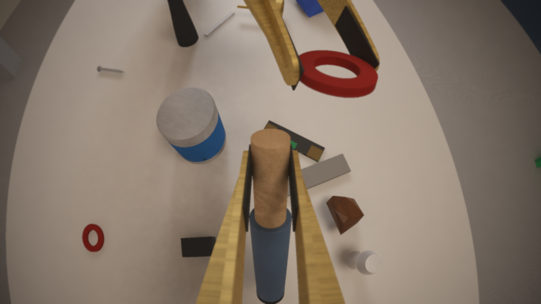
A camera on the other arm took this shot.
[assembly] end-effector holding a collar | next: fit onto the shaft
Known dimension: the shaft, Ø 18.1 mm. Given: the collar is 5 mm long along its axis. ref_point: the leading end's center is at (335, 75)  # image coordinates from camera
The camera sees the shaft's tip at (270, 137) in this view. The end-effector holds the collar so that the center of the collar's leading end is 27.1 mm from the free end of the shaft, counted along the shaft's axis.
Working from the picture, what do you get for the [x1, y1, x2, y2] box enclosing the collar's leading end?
[294, 58, 375, 98]

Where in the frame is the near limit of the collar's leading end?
(338, 97)

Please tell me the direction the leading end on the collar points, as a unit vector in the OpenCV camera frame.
[-0.02, 0.69, 0.72]

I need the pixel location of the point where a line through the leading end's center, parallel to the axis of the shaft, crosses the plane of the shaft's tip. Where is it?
(329, 128)

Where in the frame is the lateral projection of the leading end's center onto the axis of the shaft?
(270, 79)

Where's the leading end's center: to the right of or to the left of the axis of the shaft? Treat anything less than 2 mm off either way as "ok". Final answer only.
Right

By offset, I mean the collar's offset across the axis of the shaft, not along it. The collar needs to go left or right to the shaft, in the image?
Left

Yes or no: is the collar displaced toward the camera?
No

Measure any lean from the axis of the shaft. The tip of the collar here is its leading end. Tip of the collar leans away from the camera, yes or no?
Yes

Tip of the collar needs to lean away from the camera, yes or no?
No
